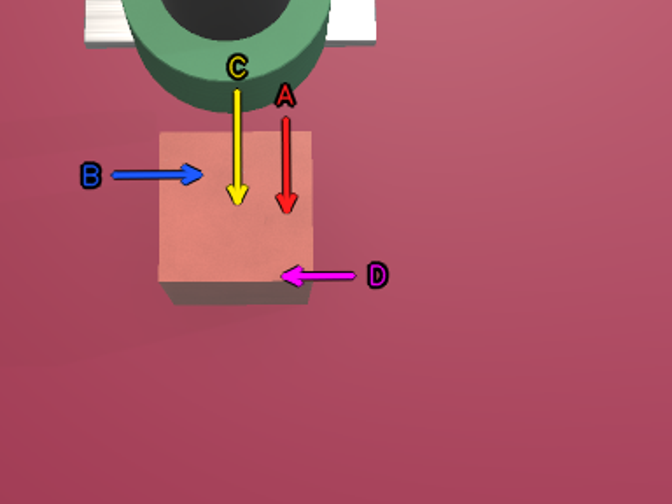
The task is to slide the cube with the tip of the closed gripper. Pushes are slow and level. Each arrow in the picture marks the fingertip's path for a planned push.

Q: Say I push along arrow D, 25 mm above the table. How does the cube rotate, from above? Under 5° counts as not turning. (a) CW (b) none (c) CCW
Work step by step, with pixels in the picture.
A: The push goes from (352, 275) to (285, 276).
In the picture, it goes mostly left.
The center of mass is at (238, 224).
The push's line passes below the center of mass.
Pushing left, below the center of mass, turns it clockwise.
Answer: a
